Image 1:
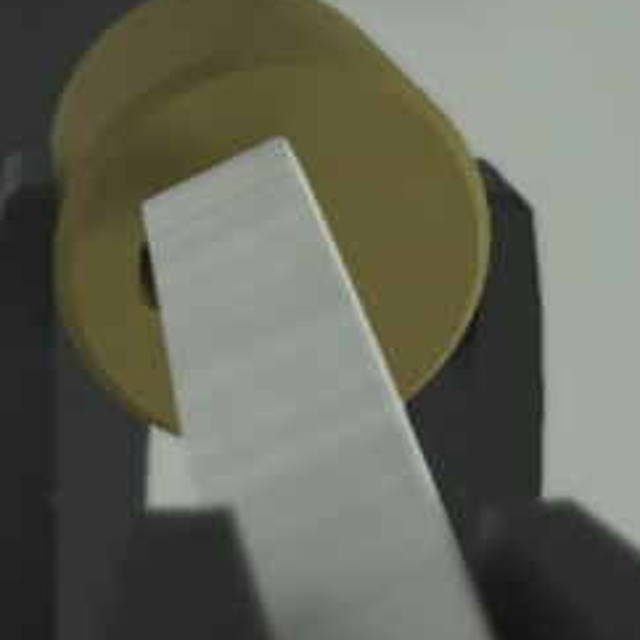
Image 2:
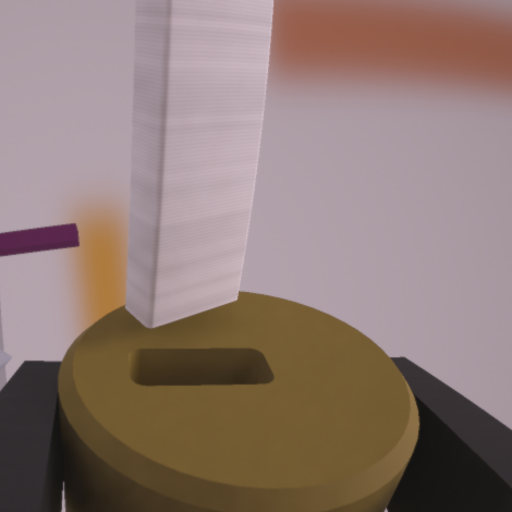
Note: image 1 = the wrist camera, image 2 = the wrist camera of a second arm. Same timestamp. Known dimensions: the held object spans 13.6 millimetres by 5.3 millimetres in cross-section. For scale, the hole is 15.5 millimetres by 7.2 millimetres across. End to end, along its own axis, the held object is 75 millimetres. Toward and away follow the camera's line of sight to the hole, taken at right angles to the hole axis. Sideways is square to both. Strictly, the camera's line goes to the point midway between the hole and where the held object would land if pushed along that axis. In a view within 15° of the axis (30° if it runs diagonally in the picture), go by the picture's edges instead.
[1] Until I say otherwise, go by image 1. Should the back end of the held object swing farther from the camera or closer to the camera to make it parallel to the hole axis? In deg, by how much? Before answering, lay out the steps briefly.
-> Leading end at (224, 194)
50 mm back along its center line: (346, 618)
If it were straight, that would be at (353, 547)
The difference has a component of 68.3 px farther from the camera
At about 14.59 px/mm, that's 68.3 / 14.59 = 4.7 mm
Its back end leans asin(4.7 / 50) = 5° that way, so its leading end points closer to the camera
So: 5 degrees closer
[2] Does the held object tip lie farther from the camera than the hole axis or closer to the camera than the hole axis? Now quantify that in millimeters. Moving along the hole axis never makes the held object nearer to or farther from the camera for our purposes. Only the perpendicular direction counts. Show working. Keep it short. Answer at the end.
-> Image 1: leading end at (224, 194), hole at (224, 274)
Image 2: leading end at (183, 302), hole at (200, 365)
Let g be the gap along the axis, d the offset away from image 1's camera, and s the offset to the right in image 1
s ≈ 2.4 mm
In image 1 it looks -6.5 mm out along the axis: 0.43 g + 0.9 d - 0.02 s = -6.5
In image 2 it looks 7.2 mm out along the axis: 0.84 g - 0.44 d + 0.31 s = 7.2
Solving: g = 3.1 mm, d = -8.7 mm
So: 8.7 mm closer
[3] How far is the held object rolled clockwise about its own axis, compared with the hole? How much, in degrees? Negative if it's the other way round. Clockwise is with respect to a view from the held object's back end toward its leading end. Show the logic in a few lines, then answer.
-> Across its leading end, its midline runs from (153, 228) to (295, 159)
Matched to the hole, that would run from (145, 194) to (301, 194)
So it's rolled about 29° counterclockwise
So: -29
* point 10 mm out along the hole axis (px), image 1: (240, 323)
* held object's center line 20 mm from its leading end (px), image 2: (199, 136)
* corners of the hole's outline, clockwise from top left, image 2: (127, 348), (260, 347), (278, 383), (131, 386)
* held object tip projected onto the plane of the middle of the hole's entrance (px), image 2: (181, 325)
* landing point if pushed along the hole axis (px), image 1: (219, 181)
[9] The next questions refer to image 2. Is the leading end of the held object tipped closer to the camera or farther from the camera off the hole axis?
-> farther
